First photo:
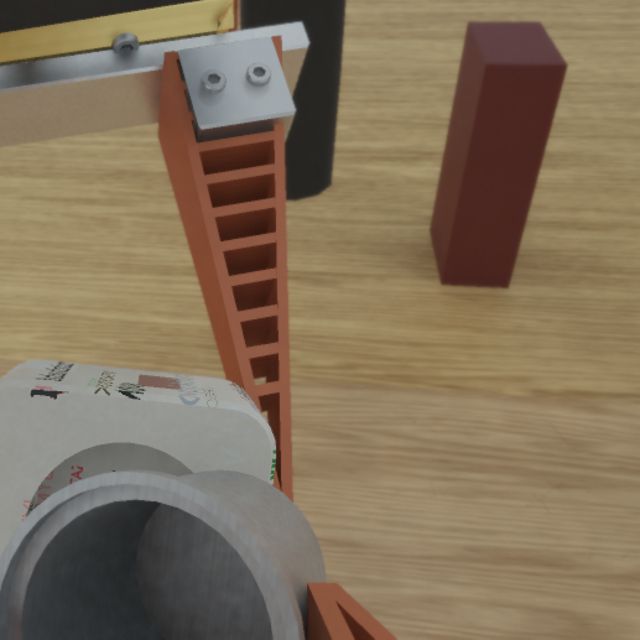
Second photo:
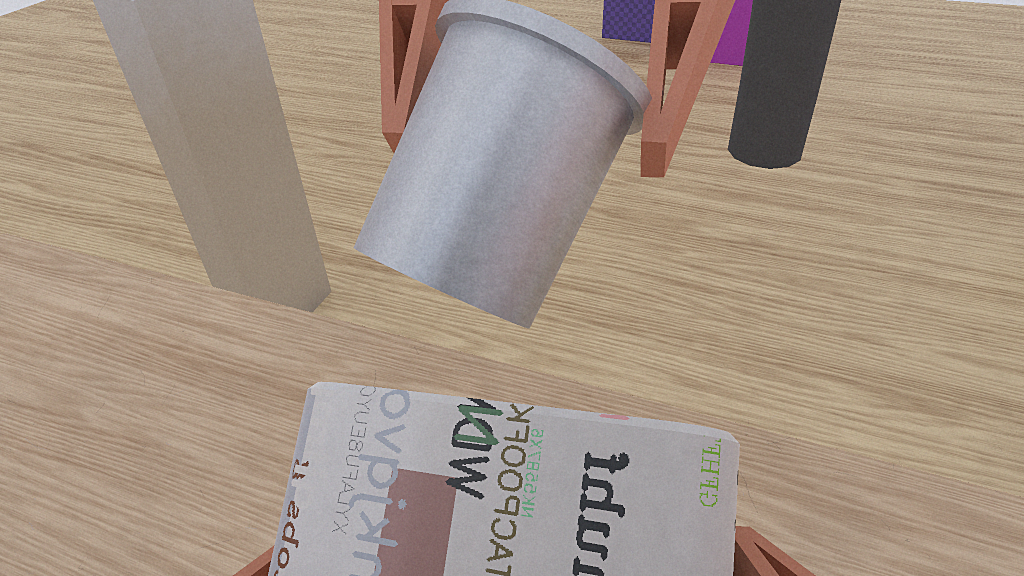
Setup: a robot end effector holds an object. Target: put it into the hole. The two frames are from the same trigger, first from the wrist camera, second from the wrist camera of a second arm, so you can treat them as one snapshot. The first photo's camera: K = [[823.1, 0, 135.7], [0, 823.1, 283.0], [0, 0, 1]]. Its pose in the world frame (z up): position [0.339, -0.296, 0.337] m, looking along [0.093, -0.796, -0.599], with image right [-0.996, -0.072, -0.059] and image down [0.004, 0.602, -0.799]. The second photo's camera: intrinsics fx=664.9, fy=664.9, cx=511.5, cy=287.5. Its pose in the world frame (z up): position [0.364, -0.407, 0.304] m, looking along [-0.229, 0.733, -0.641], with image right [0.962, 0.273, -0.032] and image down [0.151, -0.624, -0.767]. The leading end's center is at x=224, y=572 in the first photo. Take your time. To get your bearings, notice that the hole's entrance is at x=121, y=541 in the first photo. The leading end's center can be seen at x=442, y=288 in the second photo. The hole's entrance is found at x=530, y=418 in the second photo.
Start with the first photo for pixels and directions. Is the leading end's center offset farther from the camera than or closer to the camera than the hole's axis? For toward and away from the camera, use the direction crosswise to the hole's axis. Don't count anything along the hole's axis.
Closer
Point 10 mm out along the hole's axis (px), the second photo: x=541, y=331
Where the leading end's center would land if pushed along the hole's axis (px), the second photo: x=423, y=404
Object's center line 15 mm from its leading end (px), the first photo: x=185, y=602
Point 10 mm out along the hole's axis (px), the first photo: x=118, y=570
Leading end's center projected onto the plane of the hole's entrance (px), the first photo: x=215, y=531
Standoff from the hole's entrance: 14 mm
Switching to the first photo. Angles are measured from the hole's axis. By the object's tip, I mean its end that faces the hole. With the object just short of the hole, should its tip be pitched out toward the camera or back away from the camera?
Out toward the camera
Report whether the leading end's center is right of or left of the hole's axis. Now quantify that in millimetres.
12 mm right
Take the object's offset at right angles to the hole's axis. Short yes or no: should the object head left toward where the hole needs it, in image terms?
Yes
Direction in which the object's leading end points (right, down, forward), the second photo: [-0.42, 0.91, -0.01]
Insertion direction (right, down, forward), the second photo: [-0.14, 0.96, -0.25]
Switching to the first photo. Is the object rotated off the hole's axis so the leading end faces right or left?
Right
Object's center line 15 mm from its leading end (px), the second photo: x=495, y=174
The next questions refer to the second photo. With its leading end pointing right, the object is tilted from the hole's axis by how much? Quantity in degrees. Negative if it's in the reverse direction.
-16
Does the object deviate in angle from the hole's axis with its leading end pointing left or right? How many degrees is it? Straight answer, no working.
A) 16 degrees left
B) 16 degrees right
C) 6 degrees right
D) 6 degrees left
A
